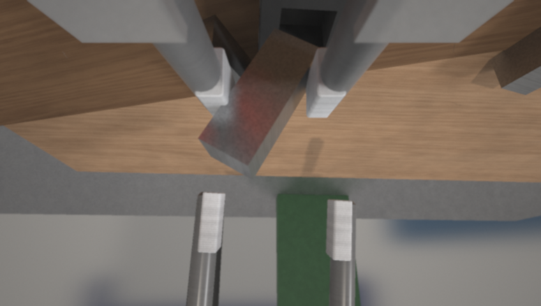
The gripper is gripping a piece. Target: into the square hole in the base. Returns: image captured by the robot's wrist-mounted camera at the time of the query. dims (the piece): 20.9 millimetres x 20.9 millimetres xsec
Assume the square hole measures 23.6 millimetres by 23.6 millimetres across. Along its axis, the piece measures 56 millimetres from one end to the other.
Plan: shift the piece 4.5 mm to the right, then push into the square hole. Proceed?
No. Swing the piece's rear end 30° to the right, pivoting on its leading end. Turn it 4° clockwise, as seen from its rear end. Then make that move, and push it straight in.
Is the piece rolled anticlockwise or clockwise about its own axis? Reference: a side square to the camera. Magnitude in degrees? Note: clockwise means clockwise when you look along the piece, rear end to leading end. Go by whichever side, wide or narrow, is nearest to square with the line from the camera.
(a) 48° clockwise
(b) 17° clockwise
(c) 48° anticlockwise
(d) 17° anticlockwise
d
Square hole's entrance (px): [304, 31]
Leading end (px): [295, 54]
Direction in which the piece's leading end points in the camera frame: [0.50, -0.83, 0.27]
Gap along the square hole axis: 12.8 mm
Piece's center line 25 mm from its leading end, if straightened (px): [297, 102]
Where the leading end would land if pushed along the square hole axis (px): [294, 32]
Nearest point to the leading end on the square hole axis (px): [306, 53]
